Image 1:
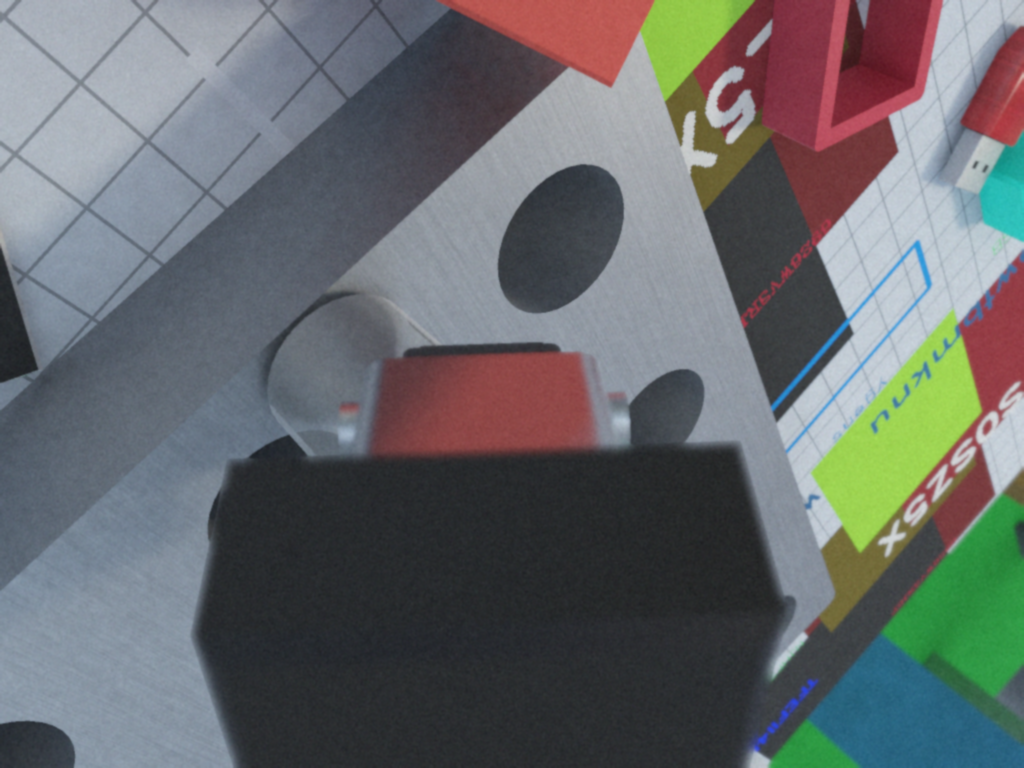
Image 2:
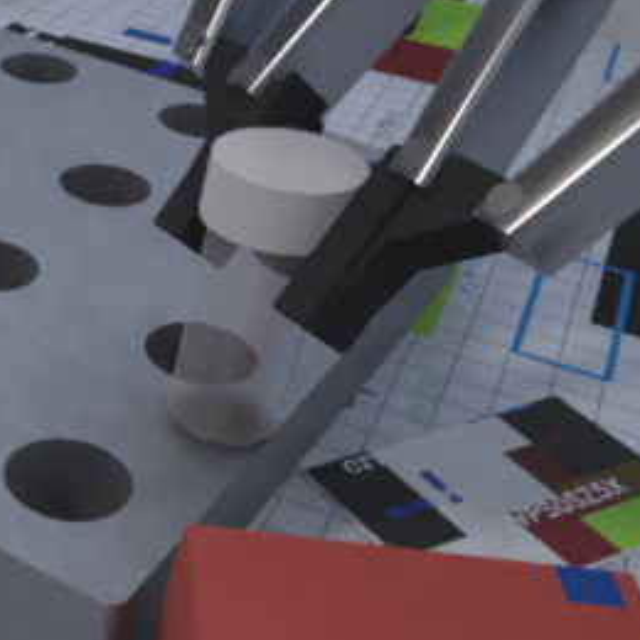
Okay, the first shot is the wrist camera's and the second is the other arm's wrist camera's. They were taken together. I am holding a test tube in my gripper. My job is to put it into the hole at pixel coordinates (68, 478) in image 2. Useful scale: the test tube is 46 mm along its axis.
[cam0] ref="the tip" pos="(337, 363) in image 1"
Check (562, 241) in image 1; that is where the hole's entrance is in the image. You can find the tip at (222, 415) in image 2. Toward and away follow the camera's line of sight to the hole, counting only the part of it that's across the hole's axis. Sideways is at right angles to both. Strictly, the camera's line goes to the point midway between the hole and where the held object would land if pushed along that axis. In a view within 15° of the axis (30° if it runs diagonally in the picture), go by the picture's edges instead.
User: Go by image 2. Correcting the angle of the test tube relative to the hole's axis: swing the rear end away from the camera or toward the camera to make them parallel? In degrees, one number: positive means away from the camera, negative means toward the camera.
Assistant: -1
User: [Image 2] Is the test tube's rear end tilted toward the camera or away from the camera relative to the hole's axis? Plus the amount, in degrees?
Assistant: away, 1°
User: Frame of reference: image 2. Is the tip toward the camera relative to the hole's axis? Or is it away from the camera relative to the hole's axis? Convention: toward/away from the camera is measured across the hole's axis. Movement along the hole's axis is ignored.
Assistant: away
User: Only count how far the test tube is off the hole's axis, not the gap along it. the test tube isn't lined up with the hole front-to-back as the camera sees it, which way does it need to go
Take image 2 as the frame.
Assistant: forward, toward the camera
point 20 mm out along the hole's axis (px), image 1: (671, 313)
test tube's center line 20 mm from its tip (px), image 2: (249, 313)
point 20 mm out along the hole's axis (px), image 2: (87, 374)
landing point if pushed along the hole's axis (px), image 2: (222, 416)
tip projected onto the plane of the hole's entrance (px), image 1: (336, 361)
